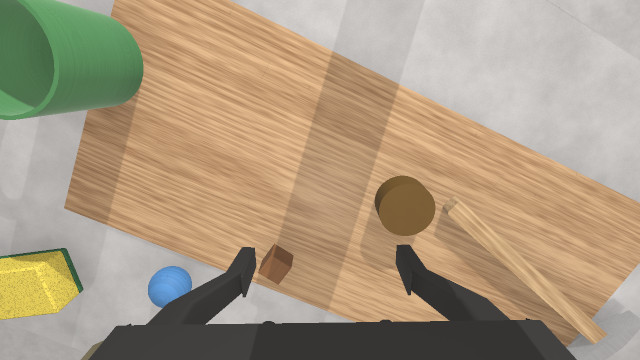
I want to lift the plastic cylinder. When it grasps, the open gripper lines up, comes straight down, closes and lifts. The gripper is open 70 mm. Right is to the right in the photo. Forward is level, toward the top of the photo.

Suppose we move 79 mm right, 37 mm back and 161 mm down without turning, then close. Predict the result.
It's held firmly, and lifts cleanly.

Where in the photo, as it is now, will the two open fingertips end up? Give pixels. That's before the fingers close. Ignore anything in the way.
[367, 205] and [437, 204]

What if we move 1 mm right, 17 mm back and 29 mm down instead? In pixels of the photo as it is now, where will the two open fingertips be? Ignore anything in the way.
[268, 256] and [384, 254]

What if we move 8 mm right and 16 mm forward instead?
[271, 228] and [415, 225]

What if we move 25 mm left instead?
[205, 256] and [345, 254]

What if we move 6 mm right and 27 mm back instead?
[269, 302] and [403, 300]

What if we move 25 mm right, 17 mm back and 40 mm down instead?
[309, 247] and [421, 246]

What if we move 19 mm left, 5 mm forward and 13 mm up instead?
[208, 262] and [360, 259]

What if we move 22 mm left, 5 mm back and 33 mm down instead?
[230, 235] and [346, 233]

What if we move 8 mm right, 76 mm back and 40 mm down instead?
[285, 324] and [388, 323]
